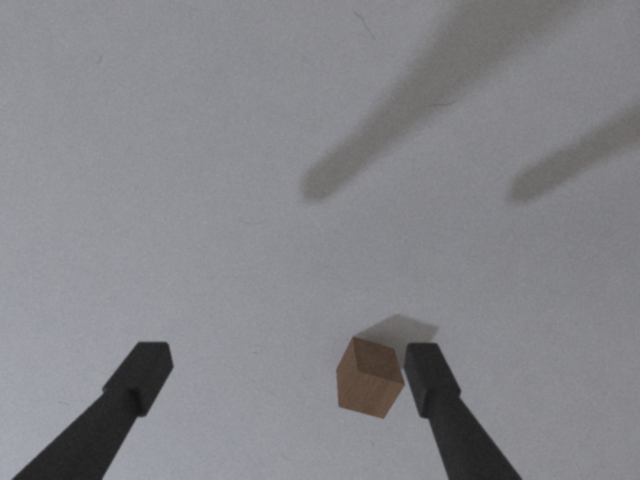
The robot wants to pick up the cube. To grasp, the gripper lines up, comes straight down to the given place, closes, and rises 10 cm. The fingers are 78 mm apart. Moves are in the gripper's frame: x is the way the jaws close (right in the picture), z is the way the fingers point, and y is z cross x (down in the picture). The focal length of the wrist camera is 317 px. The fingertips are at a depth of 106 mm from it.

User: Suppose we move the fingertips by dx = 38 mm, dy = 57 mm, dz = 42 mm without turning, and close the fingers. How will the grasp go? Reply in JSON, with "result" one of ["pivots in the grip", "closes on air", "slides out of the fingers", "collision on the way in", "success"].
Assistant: {"result": "success"}

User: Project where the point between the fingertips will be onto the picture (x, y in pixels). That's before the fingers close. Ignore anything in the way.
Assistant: (370, 384)

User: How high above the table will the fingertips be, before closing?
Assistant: 19 mm
